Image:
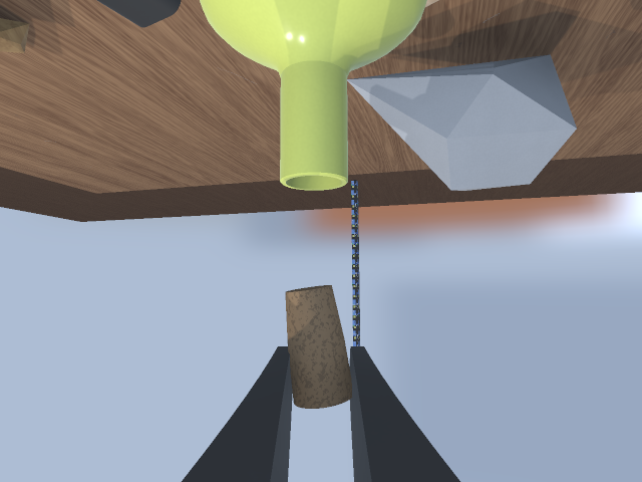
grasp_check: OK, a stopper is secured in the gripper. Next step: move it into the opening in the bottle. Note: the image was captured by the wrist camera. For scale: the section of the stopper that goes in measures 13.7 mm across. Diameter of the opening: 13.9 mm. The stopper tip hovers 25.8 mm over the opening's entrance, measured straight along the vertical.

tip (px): [308, 288]
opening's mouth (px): [314, 183]
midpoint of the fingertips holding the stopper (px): [321, 363]
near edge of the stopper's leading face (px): [308, 290]
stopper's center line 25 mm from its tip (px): [323, 392]
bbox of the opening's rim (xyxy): [285, 175, 342, 189]
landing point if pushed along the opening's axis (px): [308, 183]
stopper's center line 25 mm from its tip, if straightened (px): [308, 395]

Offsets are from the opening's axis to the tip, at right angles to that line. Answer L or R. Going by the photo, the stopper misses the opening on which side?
L

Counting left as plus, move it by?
-1.4 mm

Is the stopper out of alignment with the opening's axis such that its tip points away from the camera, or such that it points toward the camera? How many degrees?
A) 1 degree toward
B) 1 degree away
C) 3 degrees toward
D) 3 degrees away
C

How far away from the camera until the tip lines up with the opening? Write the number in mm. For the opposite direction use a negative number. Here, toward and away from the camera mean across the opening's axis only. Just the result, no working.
-0.9
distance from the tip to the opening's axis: 1.6 mm
